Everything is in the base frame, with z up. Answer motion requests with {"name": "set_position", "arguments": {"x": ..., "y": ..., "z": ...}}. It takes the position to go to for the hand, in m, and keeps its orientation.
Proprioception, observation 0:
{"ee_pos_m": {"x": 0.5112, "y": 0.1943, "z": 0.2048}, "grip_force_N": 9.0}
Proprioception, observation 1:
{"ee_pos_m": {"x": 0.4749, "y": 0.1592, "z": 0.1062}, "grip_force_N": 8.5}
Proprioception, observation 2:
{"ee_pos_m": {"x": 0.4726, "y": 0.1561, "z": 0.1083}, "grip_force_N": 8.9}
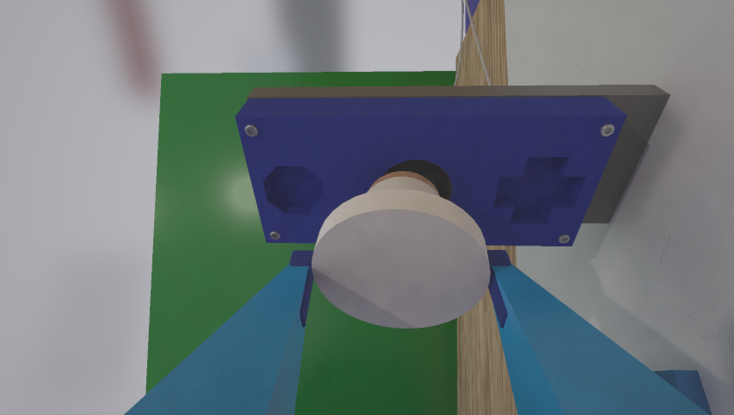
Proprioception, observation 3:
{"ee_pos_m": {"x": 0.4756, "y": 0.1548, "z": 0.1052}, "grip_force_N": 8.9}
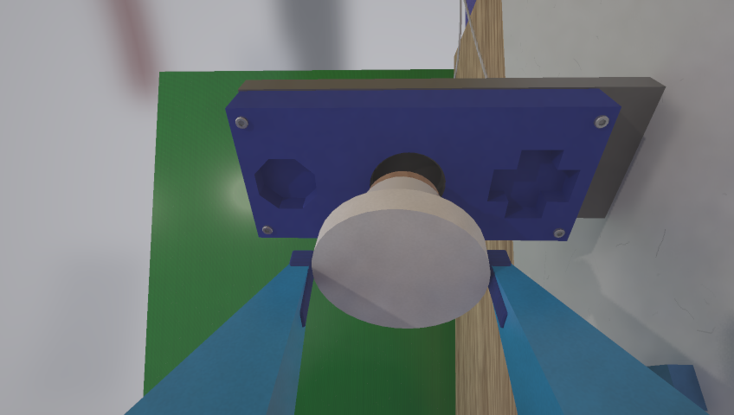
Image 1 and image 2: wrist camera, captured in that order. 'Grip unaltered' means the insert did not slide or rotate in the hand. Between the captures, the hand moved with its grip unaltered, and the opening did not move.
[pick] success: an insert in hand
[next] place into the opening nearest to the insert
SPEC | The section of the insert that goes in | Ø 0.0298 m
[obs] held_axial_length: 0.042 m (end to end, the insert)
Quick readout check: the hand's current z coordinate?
0.1052 m
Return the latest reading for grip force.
8.9 N
